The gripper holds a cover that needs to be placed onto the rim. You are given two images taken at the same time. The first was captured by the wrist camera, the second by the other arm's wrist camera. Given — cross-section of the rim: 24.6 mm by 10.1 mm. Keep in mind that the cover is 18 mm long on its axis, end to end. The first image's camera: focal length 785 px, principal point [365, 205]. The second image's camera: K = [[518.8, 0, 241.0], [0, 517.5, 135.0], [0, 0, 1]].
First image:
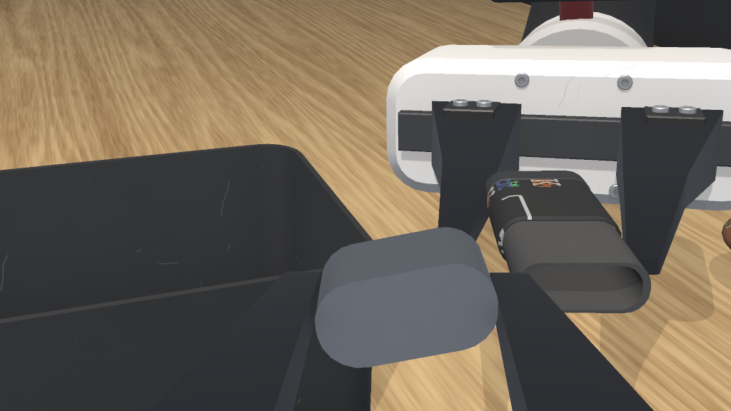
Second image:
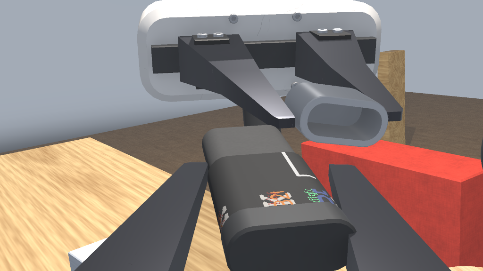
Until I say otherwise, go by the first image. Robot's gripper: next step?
Swing the cover's back end 2 degrees left, pivoting on its leading end. Turn it 11 degrees clockwise, as seen from its back end. Move the cover 31.5 mm right and 11.8 mm farther from the camera. Then slide it straight on.

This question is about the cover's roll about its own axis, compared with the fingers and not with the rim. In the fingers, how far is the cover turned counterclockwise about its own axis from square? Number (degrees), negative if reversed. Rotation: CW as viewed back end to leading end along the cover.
11

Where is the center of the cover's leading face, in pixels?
[402, 274]

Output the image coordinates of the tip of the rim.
[583, 288]

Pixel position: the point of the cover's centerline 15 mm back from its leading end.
[405, 309]

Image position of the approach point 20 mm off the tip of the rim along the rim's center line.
[609, 338]

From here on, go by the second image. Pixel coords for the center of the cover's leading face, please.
[345, 122]

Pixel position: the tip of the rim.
[242, 142]

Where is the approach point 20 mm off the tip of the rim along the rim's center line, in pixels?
[232, 121]

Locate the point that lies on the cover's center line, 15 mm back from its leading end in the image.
[328, 109]

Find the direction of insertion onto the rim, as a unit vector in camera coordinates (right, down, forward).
[0.16, 0.33, -0.93]

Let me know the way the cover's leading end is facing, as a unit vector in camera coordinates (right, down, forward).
[0.21, 0.33, -0.92]

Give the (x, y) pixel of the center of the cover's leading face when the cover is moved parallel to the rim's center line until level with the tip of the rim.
[347, 124]

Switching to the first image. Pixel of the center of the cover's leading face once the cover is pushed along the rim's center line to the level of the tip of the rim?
[402, 269]
